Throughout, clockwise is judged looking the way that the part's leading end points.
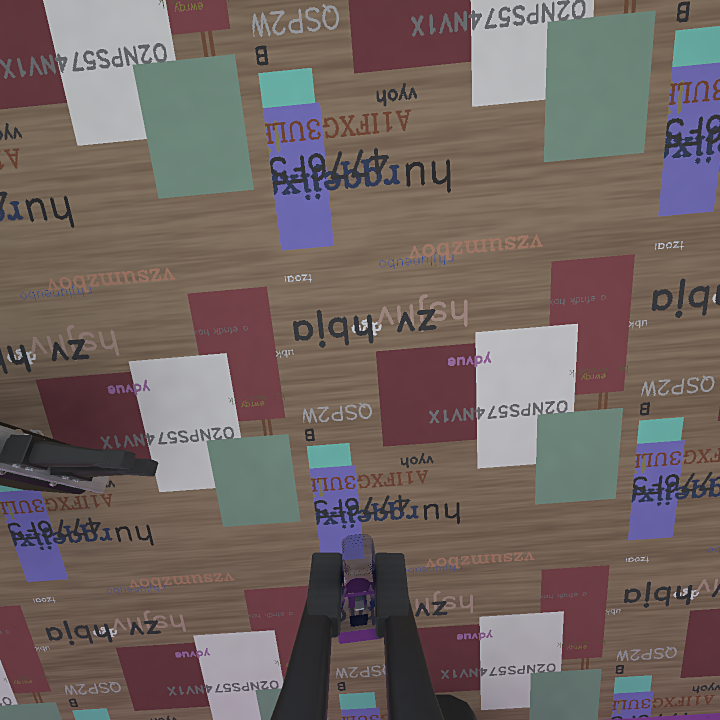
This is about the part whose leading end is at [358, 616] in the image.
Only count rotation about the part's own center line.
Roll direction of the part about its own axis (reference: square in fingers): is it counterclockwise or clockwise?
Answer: counterclockwise
